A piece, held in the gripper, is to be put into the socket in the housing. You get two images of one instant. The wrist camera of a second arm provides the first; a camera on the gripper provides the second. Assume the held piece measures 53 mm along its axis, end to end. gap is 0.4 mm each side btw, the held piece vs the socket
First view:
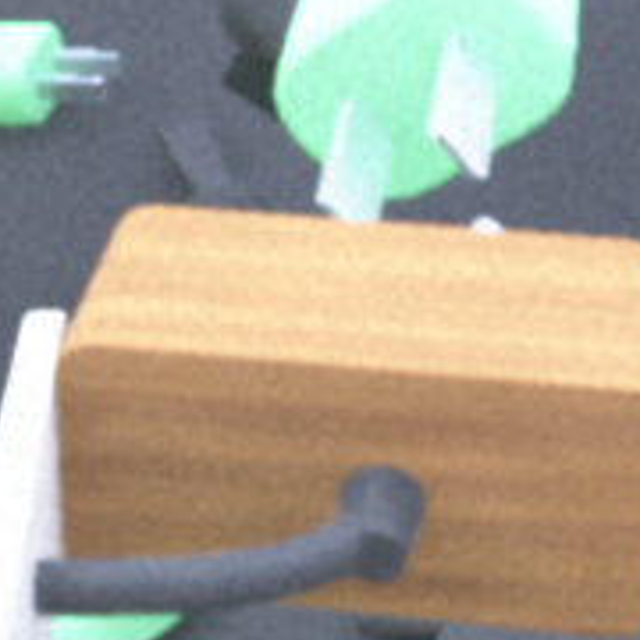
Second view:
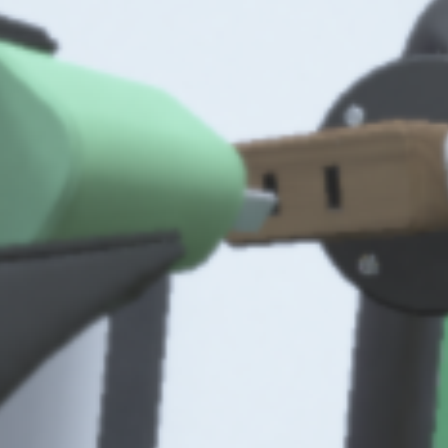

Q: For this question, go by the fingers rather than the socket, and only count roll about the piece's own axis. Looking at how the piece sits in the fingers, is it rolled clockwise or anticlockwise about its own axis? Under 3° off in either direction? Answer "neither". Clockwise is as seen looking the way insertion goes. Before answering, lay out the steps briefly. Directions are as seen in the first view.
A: Across its tip, its midline runs from (378, 165) to (421, 215)
Square in the fingers, that would run from (370, 172) to (429, 209)
So it's rolled about 18° anticlockwise
So: anticlockwise
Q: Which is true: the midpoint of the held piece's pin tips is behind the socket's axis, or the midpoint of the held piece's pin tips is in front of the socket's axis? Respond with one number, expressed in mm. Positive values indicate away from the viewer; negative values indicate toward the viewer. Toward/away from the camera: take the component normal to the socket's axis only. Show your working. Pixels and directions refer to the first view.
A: The first view: tip at (400, 190), socket at (405, 335)
The second view: tip at (238, 190), socket at (301, 191)
Let g be the gap along the axis, d the offset away from the first view's camera, and s the offset to the right in the first view
s ≈ -2.3 mm
In the first view it looks 12.7 mm out along the axis: 0.51 g - 0.86 d - 0.01 s = 12.7
In the second view it looks -0.6 mm across the axis (down is positive): 0.99 d + 0.14 s = -0.6
Solving: g = 24.4 mm, d = -0.3 mm
So: -0.3
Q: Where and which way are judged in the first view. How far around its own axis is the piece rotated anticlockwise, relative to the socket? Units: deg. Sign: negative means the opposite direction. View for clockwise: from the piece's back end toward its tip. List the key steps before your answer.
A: Across its tip, its midline runs from (378, 165) to (421, 215)
Matched to the socket, that would run from (401, 160) to (399, 220)
So it's rolled about 40° clockwise
So: -40
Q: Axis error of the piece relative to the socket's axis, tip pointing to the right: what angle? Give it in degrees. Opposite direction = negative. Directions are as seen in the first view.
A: -1
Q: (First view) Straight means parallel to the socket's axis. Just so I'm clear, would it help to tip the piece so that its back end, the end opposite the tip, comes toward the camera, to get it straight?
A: No
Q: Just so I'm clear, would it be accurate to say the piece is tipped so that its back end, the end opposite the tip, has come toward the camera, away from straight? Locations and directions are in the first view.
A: Yes
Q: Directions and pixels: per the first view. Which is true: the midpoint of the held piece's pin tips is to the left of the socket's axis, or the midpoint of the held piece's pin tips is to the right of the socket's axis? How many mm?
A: 2.3 mm left
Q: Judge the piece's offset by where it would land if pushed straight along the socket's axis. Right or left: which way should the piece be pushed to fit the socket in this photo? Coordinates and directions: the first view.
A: It should be pushed to the right.
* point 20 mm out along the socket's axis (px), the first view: (422, 219)
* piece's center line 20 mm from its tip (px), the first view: (421, 80)
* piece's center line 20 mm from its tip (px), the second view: (160, 177)
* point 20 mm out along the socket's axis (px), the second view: (241, 194)
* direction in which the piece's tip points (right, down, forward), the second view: [0.50, 0.11, 0.86]
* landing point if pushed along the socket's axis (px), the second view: (312, 187)
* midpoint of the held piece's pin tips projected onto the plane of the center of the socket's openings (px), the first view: (376, 328)
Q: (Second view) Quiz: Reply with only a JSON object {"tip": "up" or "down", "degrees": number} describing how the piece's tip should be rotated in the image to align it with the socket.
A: {"tip": "up", "degrees": 7}
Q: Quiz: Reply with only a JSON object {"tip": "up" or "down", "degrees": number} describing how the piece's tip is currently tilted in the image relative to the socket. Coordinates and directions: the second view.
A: {"tip": "down", "degrees": 7}
